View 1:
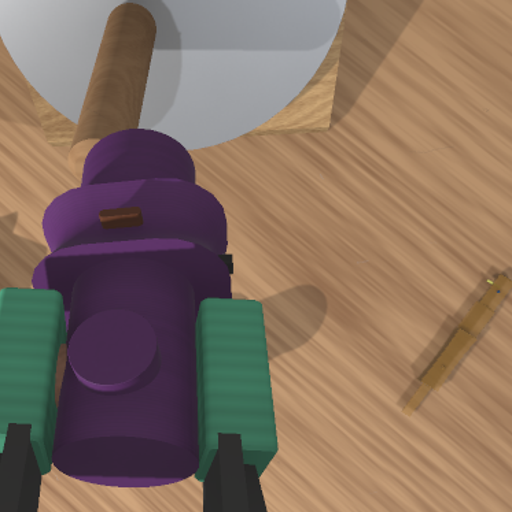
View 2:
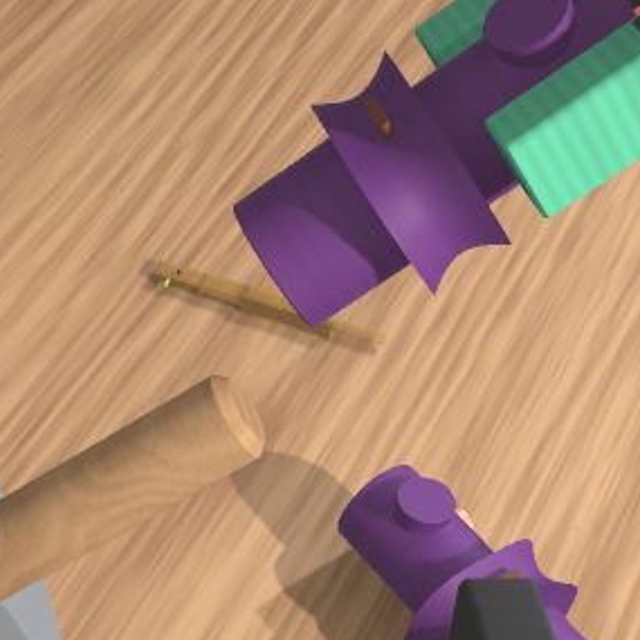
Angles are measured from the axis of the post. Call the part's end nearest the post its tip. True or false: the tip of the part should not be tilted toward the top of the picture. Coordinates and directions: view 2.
False

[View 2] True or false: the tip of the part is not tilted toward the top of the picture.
True

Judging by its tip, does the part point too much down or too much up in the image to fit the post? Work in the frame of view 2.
down

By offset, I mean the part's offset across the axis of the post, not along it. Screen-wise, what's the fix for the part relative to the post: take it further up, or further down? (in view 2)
Take it further down on the screen.

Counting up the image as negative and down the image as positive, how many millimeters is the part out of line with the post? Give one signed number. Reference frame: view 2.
-17.3 mm

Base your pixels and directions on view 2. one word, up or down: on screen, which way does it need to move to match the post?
down

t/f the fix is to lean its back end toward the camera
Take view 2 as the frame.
true
